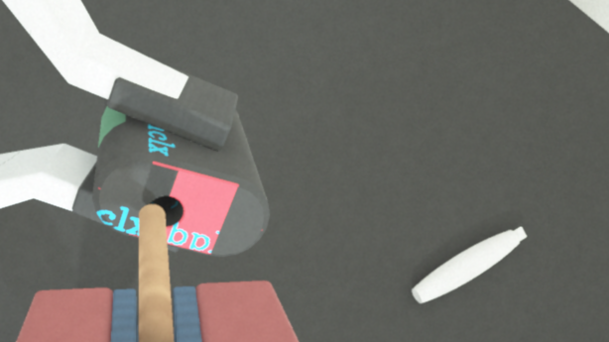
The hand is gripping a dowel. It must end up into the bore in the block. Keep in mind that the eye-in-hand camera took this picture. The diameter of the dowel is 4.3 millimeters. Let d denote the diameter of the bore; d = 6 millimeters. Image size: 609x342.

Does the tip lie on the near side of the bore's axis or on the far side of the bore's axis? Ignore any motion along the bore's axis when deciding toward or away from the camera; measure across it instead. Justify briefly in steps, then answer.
Tip at (151,215), bore at (165,212)
Gap along the axis ≈ 3.3 mm
Pushed straight in, it lands at (151,206)
Its miss has a component of 7.0 px to the near side
Scale that way ≈ 5.25 px/mm
Offset = 7.0 / 5.25 = 1.3 mm
Answer: near side
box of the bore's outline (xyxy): [148, 196, 183, 227]
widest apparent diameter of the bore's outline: 36 px
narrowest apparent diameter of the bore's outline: 31 px
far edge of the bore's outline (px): (166,227)
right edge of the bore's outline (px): (183,211)
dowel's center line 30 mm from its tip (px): (156,337)
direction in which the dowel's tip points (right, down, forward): [-0.08, -0.48, 0.87]
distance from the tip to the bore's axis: 2.7 mm
